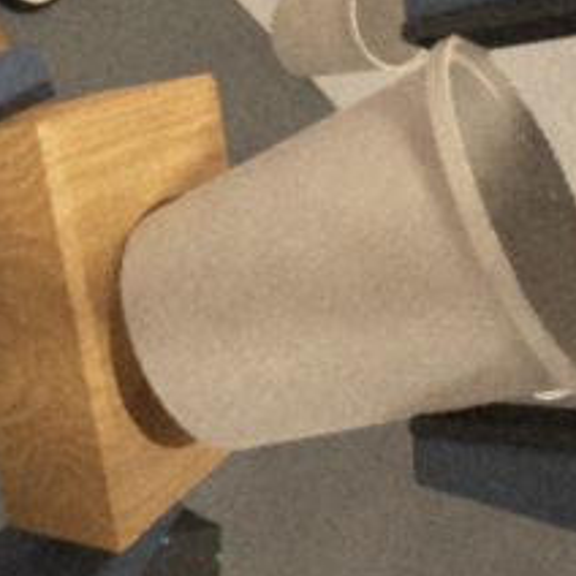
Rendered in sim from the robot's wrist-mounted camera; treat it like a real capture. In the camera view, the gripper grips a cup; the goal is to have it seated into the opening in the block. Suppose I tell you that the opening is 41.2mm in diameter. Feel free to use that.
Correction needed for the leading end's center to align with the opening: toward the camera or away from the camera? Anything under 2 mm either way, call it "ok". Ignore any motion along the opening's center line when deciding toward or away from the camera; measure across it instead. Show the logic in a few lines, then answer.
Leading end at (202, 327), opening at (182, 321)
Gap along the axis ≈ 7.3 mm
Pushed straight in, it lands at (161, 325)
Its miss has a component of 21.1 px toward the camera
Scale that way ≈ 3.35 px/mm
Offset = 21.1 / 3.35 = 6.3 mm
Answer: Away
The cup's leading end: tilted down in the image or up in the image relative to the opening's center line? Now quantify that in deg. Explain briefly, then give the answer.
Leading end at (202, 327)
30 mm back along its center line: (390, 259)
If it were straight, that would be at (405, 334)
The difference has a component of 74.1 px up in the image
At about 7.63 px/mm, that's 74.1 / 7.63 = 9.7 mm
Its back end leans asin(9.7 / 30) = 19° that way, so its leading end points down in the image
Answer: Down, 19 degrees
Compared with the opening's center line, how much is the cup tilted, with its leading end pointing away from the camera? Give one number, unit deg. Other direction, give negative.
3
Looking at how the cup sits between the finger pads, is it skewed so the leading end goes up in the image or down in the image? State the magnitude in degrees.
Down, 19 degrees
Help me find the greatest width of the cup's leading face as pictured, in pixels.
250 px
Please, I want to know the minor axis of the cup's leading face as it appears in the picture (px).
130 px
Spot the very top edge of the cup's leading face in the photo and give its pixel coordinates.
(172, 212)
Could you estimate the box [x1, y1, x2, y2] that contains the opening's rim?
[109, 196, 243, 448]
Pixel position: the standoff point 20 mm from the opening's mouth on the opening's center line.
(300, 325)
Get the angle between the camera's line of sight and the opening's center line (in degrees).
59 degrees
